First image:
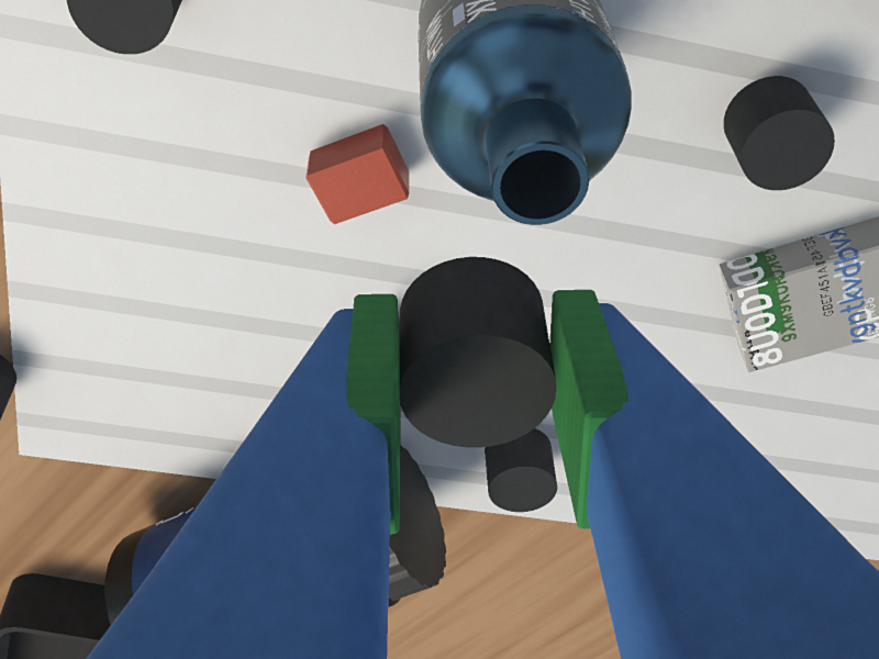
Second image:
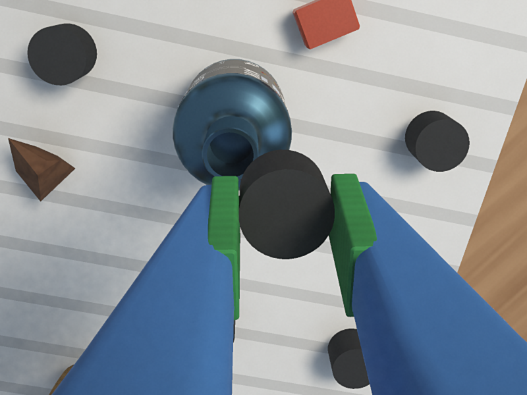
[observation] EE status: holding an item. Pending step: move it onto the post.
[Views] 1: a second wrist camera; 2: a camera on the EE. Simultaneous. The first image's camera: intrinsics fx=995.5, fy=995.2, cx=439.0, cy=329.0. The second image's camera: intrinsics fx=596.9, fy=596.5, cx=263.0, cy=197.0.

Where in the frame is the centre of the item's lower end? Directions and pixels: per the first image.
(471, 313)

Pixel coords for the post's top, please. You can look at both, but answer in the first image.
(540, 185)

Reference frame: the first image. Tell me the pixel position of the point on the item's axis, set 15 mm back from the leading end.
(477, 386)

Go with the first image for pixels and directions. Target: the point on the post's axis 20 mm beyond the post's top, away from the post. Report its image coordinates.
(554, 255)

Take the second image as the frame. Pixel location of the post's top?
(230, 155)

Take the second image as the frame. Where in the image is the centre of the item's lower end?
(282, 190)

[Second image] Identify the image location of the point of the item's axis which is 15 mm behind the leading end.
(286, 213)

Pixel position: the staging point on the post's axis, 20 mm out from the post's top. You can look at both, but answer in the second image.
(228, 176)

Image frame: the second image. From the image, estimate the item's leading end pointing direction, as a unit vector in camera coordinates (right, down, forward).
[-0.03, -0.33, 0.94]

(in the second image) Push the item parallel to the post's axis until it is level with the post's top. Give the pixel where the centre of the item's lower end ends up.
(276, 153)

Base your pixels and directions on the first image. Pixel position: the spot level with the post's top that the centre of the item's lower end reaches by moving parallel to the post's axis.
(461, 188)

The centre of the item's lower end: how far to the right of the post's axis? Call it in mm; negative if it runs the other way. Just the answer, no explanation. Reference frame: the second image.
+13

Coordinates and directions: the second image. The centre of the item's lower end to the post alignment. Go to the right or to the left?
Left

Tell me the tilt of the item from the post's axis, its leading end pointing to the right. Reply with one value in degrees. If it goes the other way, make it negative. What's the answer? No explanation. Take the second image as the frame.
0

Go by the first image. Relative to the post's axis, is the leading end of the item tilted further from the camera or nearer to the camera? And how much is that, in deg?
Nearer, 1 deg
